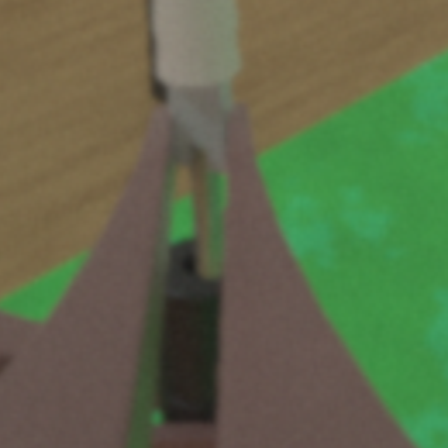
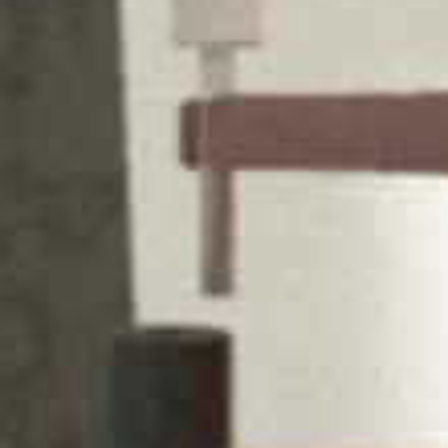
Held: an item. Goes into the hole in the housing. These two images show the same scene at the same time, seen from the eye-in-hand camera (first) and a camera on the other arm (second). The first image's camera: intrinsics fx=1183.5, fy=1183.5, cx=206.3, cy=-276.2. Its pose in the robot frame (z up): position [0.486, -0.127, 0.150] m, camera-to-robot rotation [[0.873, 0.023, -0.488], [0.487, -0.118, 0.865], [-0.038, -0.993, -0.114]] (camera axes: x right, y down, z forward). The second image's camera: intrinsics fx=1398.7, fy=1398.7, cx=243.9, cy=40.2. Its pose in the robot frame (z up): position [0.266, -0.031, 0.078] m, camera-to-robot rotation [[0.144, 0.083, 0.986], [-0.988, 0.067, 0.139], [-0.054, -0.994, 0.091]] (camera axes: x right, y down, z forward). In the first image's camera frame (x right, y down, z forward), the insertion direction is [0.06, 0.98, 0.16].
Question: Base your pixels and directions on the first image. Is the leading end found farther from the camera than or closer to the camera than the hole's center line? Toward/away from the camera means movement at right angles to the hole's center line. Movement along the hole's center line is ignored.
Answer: closer
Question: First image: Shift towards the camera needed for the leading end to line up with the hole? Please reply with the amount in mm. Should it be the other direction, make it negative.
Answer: -5.9
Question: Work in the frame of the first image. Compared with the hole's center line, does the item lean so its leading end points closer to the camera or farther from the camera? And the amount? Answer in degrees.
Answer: 0°
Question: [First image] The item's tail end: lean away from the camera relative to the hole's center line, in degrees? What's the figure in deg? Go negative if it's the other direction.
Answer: 0
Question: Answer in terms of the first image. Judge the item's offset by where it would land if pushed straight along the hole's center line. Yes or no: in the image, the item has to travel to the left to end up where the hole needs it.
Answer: Yes
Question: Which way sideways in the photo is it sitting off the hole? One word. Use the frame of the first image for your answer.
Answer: right
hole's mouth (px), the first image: [197, 263]
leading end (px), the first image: [211, 268]
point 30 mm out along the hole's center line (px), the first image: [182, 49]
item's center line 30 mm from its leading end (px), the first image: [196, 45]
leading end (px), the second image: [217, 296]
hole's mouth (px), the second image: [170, 330]
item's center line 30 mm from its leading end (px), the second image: [217, 17]
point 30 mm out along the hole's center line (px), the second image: [171, 42]
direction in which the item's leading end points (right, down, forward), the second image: [0.00, 1.00, -0.09]
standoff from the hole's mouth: 3.1 mm
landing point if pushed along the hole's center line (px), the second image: [217, 325]
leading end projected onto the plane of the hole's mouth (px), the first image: [213, 290]
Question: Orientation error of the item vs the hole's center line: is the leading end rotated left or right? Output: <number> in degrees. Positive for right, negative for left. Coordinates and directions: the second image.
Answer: 0
